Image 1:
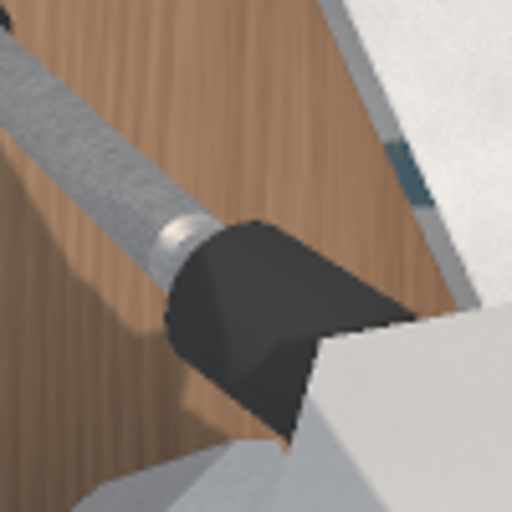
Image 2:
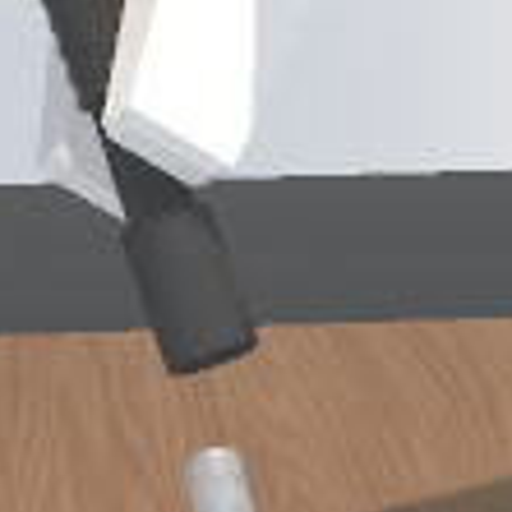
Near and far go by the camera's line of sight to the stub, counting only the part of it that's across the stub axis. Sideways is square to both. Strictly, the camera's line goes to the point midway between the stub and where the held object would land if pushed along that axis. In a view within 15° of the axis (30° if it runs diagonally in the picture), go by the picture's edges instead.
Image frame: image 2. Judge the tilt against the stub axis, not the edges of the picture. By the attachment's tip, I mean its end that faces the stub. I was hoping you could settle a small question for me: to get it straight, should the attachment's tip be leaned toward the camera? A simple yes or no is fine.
Yes
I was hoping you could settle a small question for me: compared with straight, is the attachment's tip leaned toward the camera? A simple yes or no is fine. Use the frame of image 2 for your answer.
No
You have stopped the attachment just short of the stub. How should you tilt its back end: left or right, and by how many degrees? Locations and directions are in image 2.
Right, 6°
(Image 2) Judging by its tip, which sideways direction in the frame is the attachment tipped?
Right
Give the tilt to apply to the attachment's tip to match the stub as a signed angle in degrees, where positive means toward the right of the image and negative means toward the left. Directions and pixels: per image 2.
-6°
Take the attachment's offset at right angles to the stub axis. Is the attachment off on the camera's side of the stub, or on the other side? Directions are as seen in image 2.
the camera's side
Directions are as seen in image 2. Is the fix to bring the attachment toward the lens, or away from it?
Away from the lens, 2.2 mm.
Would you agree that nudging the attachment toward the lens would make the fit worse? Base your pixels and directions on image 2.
Yes
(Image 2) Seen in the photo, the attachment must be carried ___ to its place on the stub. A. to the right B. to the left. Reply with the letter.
B
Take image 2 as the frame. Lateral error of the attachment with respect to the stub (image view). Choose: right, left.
Right
